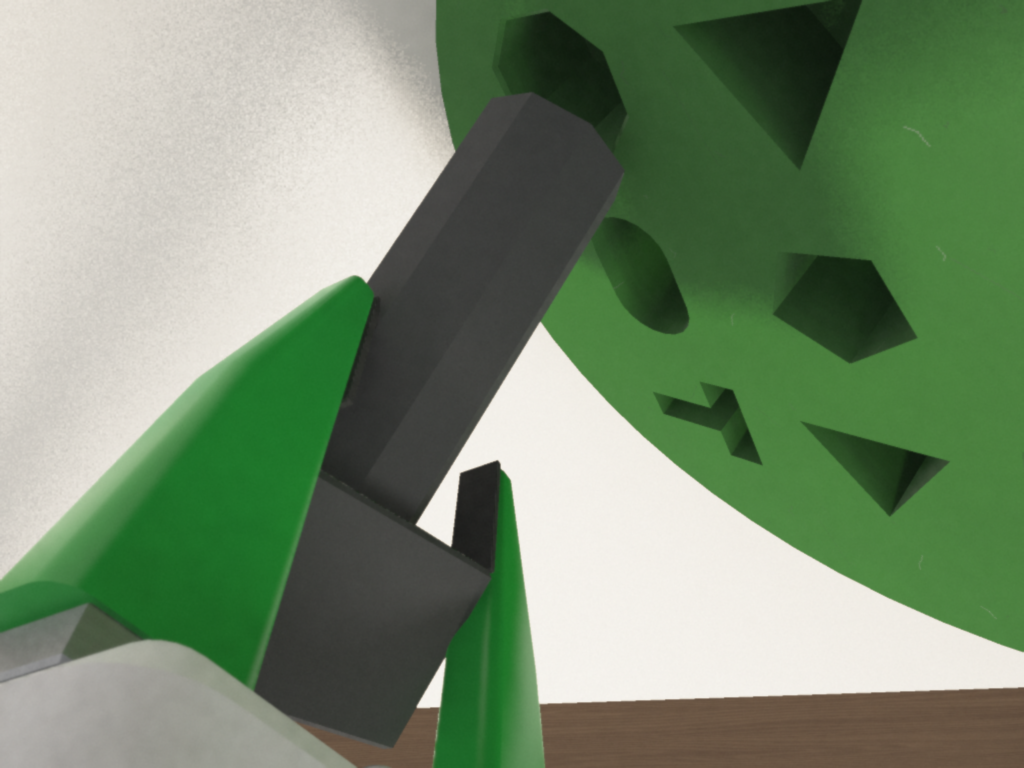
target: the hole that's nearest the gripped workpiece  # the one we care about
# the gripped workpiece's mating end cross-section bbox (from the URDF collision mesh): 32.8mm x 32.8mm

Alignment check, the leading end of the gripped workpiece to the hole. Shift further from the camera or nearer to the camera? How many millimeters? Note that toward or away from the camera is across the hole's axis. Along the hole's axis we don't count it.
1.4 mm nearer
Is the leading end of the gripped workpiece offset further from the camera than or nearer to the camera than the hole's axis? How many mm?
1.4 mm further
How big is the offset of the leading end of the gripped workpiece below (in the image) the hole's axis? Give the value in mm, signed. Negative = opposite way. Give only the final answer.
9.1
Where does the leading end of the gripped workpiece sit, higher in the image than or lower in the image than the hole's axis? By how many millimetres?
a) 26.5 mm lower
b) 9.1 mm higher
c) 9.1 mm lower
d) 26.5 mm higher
c
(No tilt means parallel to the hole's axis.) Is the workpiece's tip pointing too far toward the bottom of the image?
No
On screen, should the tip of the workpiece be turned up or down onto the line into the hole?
down
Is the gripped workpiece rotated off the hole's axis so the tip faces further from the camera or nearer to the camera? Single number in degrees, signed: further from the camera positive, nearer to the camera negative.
-6
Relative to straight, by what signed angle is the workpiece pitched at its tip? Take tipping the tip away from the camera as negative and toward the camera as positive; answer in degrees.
+6°
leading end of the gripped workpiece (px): (555, 150)
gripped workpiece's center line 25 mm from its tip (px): (497, 240)
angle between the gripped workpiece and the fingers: 45°
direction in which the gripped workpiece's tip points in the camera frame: [0.51, -0.84, 0.21]
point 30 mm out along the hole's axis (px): (469, 172)
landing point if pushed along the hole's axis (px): (580, 125)
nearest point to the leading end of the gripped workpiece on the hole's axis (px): (530, 115)
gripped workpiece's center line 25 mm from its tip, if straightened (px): (482, 220)
